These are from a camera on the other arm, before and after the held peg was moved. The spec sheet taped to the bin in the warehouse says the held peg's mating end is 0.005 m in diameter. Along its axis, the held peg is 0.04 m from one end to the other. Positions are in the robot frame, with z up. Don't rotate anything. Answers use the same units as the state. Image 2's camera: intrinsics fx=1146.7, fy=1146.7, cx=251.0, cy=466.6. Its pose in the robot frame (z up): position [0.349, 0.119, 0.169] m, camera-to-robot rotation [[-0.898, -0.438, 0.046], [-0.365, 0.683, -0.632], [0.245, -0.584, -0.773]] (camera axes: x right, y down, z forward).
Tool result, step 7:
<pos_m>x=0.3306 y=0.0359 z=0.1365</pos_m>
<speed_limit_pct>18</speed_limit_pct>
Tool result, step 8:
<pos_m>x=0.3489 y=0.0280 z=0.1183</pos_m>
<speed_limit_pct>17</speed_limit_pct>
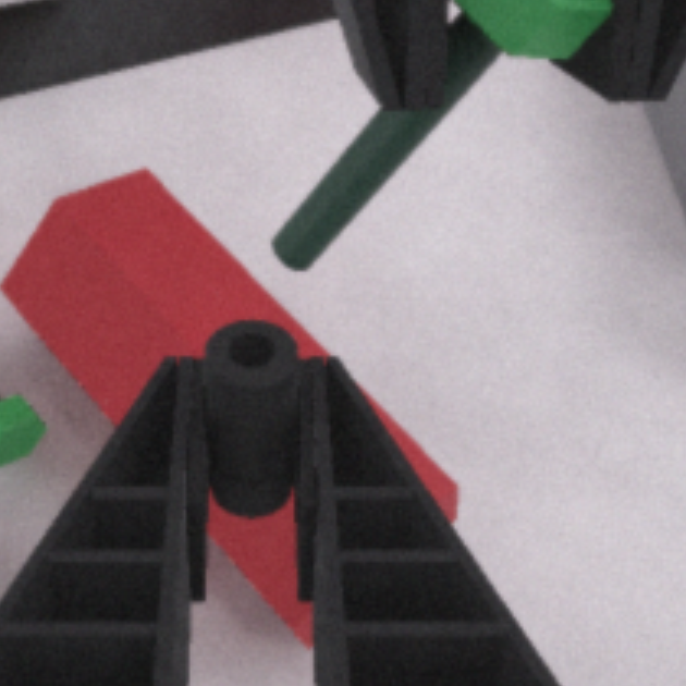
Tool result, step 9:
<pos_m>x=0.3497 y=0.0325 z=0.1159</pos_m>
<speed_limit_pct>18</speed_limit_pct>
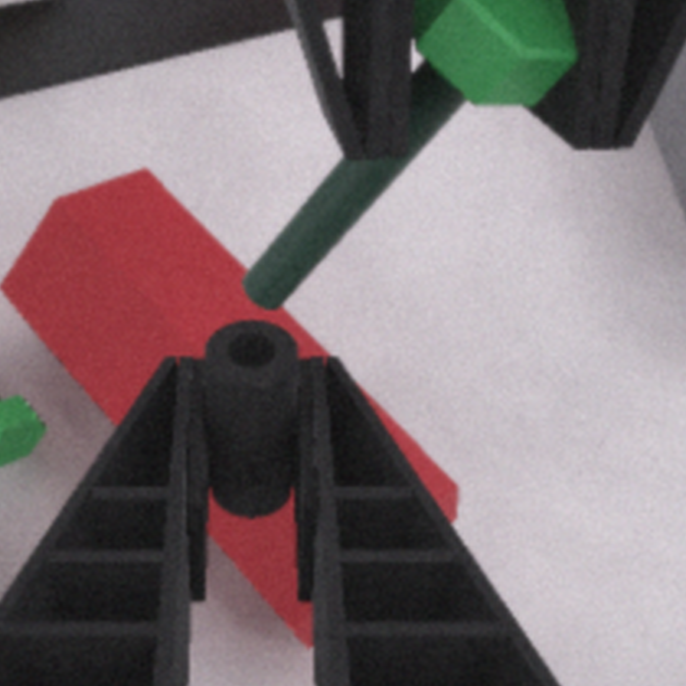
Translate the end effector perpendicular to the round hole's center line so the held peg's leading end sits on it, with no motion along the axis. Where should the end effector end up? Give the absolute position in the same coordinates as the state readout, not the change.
x=0.3504 y=0.0340 z=0.1156
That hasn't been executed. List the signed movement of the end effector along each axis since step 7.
x=0.0191 y=-0.0034 z=-0.0206
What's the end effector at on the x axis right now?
0.3497 m
